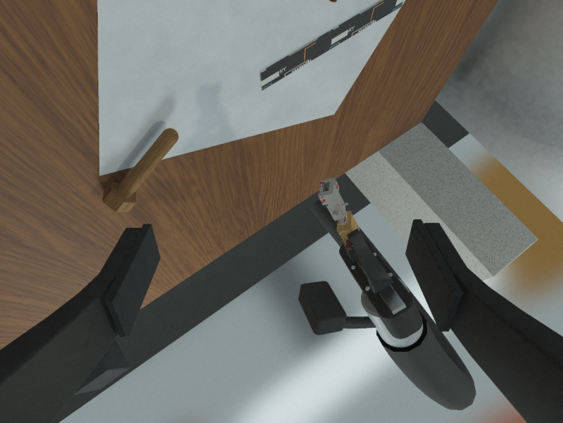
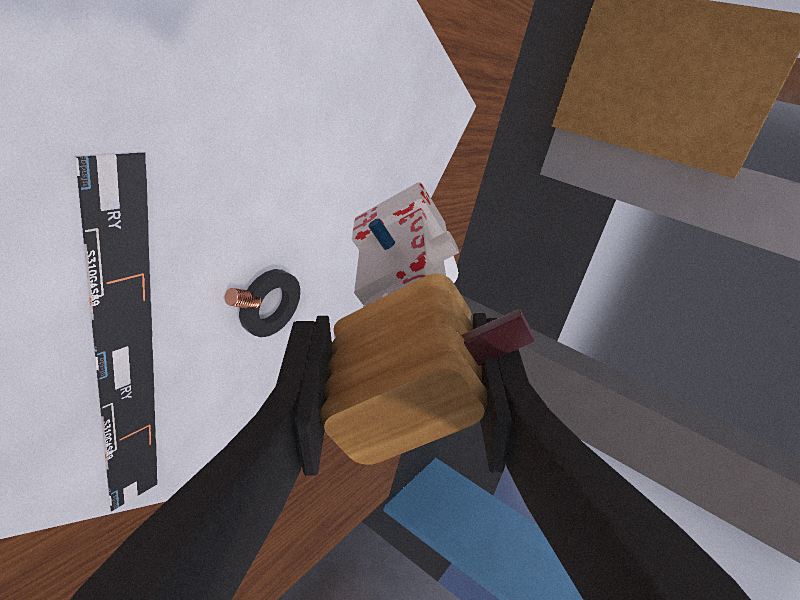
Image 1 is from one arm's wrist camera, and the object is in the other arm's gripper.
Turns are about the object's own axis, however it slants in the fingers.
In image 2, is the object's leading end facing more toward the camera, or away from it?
Away
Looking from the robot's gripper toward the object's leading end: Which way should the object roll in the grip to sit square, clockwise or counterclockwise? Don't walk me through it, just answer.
Clockwise
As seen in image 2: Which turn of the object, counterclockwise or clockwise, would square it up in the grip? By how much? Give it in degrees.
30 degrees clockwise
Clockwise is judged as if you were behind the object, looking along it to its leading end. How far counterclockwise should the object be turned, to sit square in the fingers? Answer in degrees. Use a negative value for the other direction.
-30
